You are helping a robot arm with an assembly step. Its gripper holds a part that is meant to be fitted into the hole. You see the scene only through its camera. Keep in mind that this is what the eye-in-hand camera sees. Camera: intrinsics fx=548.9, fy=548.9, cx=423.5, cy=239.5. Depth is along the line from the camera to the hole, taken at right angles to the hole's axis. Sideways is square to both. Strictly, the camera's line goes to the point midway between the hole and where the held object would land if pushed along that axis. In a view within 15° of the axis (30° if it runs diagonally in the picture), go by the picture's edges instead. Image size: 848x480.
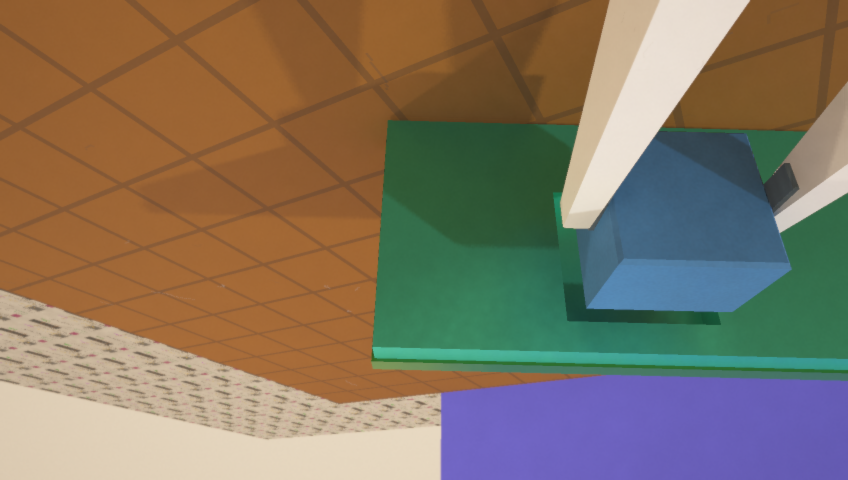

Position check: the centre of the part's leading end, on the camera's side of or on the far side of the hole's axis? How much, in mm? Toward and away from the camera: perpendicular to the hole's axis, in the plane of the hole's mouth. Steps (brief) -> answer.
Leading end at (645, 247), hole at (631, 254)
Gap along the axis ≈ 11.7 mm
Pushed straight in, it lands at (628, 269)
Its miss has a component of 14.0 px towards the camera
Scale that way ≈ 3.27 px/mm
Offset = 14.0 / 3.27 = 4.3 mm
Answer: camera's side, 4.3 mm
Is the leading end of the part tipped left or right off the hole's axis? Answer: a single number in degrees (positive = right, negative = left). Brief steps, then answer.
Leading end at (645, 247)
20 mm back along its center line: (680, 202)
If it were straight, that would be at (680, 202)
The difference has a component of 0.1 px left
At about 5.12 px/mm, that's 0.1 / 5.12 = 0.0 mm
Its tail end leans asin(0.0 / 20) = 0° that way
Answer: 0
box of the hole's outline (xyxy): [553, 192, 721, 325]
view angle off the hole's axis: 34°
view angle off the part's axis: 36°
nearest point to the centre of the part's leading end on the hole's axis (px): (648, 232)
